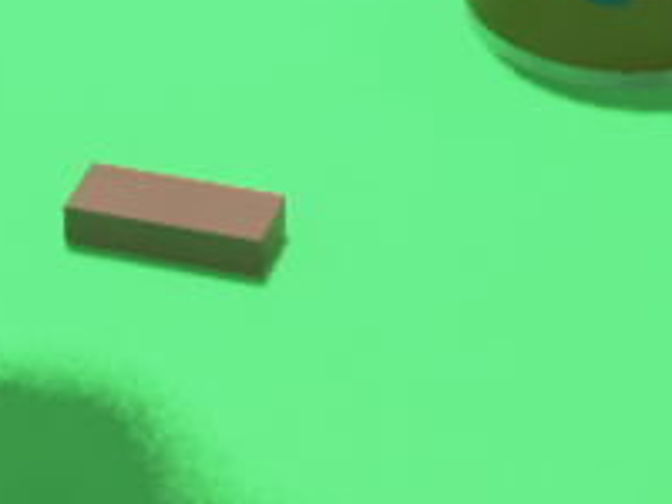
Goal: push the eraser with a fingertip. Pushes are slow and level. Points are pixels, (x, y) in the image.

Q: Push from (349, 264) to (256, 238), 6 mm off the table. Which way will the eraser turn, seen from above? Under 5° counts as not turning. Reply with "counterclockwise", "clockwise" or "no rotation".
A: no rotation
